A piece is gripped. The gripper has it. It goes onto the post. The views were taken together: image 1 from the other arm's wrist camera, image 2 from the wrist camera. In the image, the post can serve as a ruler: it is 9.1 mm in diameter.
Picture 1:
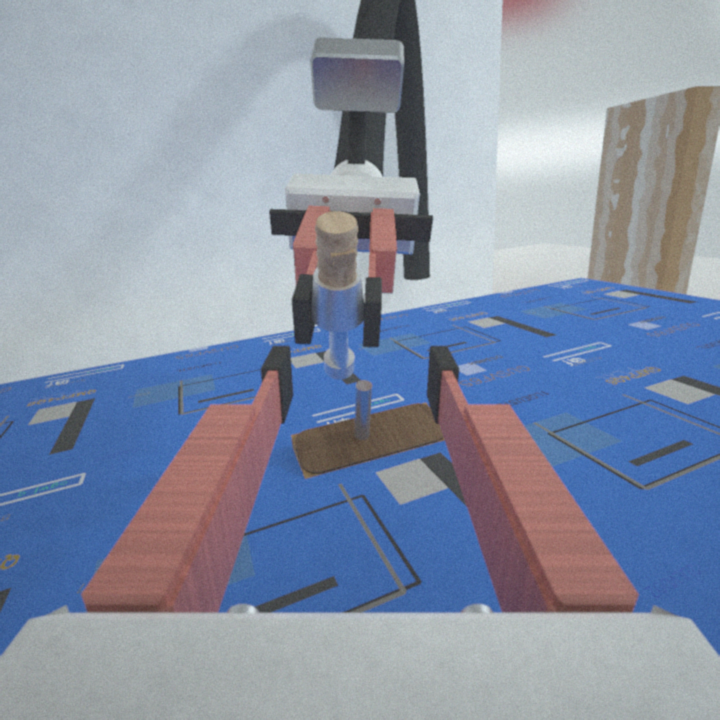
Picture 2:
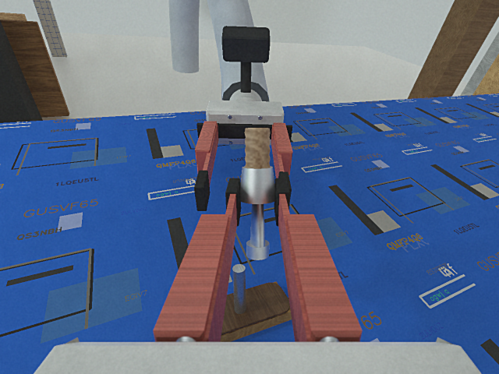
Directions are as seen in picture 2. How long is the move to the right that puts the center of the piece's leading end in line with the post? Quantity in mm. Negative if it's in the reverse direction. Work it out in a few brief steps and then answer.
Leading end at (257, 255), post at (238, 268)
Gap along the axis ≈ 11.3 mm
Pushed straight on, it lands at (257, 268)
Its miss has a component of 18.9 px to the right
Scale that way ≈ 1.4 px/mm
Offset = 18.9 / 1.4 = 13.5 mm
Final answer: -13.5

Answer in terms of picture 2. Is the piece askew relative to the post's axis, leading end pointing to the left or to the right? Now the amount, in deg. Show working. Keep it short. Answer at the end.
Leading end at (257, 255)
50 mm back along its center line: (257, 185)
If it were straight, that would be at (257, 189)
The difference has a component of 0.5 px to the right
At about 1.55 px/mm, that's 0.5 / 1.55 = 0.3 mm
Its back end leans asin(0.3 / 50) = 0° that way
Final answer: 0°

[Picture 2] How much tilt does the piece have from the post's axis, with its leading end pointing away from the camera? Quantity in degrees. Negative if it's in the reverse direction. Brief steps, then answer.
If it were straight, the piece would be seen about 53° from end-on
It's seen about 65° from end-on
Its back end leans 65 - 53 = 12° further from the camera, so its leading end points nearer to the camera
Final answer: -12
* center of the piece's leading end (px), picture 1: (339, 368)
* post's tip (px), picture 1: (364, 385)
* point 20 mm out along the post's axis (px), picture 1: (365, 356)
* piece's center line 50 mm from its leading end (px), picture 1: (337, 296)
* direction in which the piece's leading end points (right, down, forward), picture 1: [-0.02, 0.65, 0.76]
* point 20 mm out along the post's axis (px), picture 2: (238, 244)
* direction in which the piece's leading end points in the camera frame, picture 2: [0.00, 0.98, 0.18]
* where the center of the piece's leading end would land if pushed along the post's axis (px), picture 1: (339, 384)
